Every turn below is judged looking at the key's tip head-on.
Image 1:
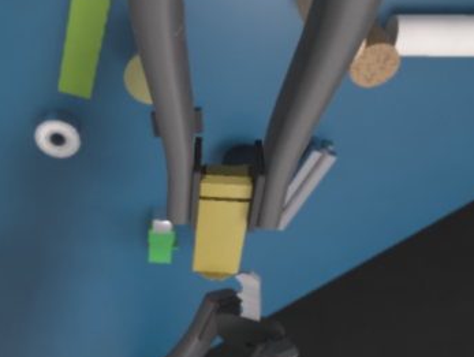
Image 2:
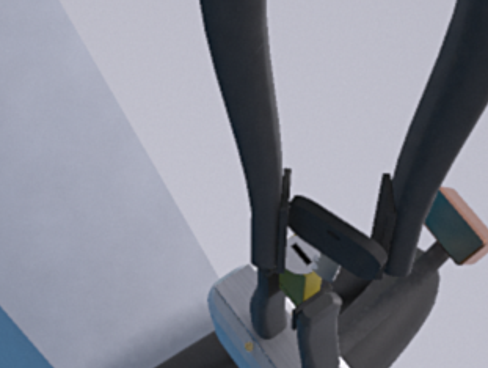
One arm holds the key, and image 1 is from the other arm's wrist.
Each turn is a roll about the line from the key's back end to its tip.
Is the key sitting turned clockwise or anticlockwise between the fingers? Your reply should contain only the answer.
Anticlockwise
